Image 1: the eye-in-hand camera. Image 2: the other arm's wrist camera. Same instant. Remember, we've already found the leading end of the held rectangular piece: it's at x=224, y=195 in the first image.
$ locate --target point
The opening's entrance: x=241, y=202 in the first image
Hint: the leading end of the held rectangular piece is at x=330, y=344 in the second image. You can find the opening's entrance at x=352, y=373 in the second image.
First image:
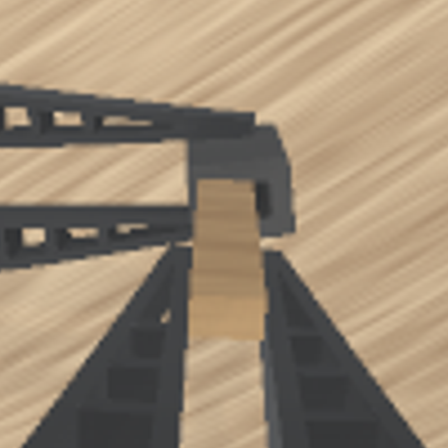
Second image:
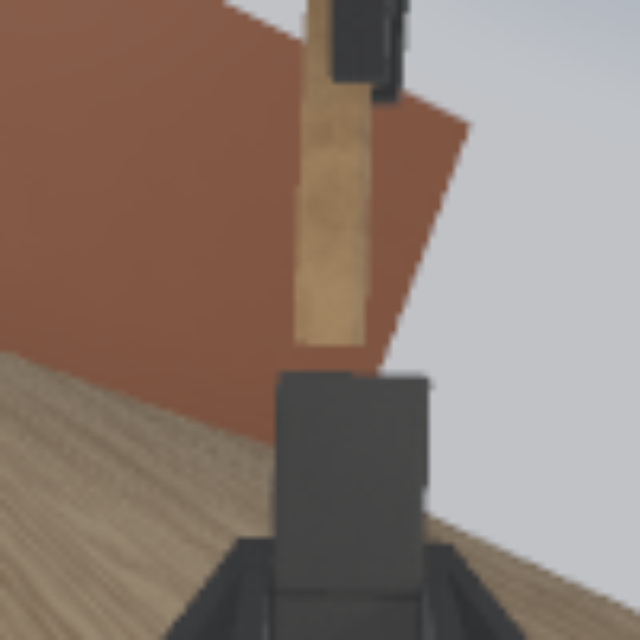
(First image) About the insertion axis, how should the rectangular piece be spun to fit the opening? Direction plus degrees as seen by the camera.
CCW 9°
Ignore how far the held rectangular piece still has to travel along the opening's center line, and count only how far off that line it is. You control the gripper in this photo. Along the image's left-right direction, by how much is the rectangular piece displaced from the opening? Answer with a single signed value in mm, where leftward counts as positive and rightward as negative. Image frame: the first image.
+2.4 mm
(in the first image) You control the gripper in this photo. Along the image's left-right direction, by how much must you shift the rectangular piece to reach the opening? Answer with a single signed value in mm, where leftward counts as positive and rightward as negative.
-2.4 mm
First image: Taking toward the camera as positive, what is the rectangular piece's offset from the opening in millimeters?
2.2 mm
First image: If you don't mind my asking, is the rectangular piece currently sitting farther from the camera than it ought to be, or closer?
closer
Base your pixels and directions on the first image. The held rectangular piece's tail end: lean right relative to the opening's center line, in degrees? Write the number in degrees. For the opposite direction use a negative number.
-2
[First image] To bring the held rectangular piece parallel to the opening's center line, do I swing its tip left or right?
Left
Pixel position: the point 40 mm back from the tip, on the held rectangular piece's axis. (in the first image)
x=226, y=296
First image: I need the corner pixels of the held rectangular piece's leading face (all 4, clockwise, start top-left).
x=198, y=178, x=252, y=181, x=250, y=213, x=196, y=210
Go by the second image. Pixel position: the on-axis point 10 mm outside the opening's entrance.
x=355, y=261
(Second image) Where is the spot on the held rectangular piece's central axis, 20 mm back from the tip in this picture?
x=337, y=117
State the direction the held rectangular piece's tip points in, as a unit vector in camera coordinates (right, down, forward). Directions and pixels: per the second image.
[-0.03, 0.98, -0.18]
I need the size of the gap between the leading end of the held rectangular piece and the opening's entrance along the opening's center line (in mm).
2.4 mm
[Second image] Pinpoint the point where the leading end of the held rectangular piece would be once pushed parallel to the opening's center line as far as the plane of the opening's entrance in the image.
x=329, y=372
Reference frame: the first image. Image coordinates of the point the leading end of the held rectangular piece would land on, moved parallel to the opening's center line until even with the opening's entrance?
x=224, y=191
